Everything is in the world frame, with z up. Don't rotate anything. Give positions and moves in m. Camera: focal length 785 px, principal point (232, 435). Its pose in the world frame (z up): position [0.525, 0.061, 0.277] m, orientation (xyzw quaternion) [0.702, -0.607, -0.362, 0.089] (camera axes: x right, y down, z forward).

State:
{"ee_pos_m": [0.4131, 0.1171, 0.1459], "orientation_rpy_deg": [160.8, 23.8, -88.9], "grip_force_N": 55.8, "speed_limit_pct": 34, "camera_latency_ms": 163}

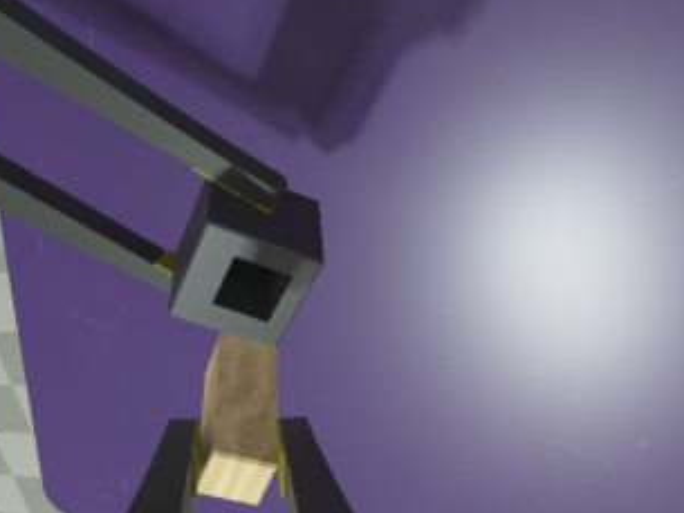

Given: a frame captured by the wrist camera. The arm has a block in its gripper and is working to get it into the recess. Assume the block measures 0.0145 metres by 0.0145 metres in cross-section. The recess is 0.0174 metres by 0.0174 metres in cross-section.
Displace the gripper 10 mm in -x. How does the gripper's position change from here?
[-0.0100, 0.0000, 0.0000]
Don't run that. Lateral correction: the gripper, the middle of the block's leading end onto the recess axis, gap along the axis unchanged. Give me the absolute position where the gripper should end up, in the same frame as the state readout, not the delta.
[0.4128, 0.1149, 0.1450]
